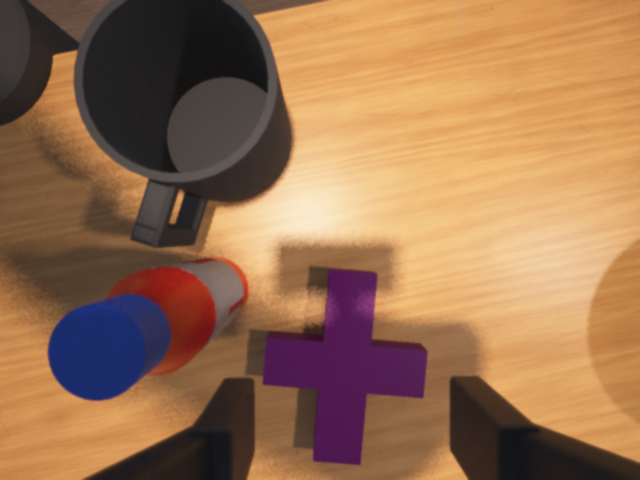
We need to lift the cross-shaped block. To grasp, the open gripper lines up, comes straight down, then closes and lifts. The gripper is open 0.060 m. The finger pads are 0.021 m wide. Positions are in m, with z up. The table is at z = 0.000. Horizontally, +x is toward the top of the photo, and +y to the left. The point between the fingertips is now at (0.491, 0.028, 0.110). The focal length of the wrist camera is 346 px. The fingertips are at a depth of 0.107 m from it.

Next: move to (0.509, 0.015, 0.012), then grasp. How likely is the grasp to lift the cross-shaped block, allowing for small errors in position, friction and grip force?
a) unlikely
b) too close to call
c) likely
b

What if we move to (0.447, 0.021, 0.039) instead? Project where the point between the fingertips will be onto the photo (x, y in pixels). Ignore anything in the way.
(352, 428)

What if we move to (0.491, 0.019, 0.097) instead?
(374, 395)

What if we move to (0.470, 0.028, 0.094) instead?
(347, 450)

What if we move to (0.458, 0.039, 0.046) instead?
(316, 414)

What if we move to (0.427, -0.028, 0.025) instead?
(436, 448)

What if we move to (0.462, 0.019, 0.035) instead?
(354, 395)
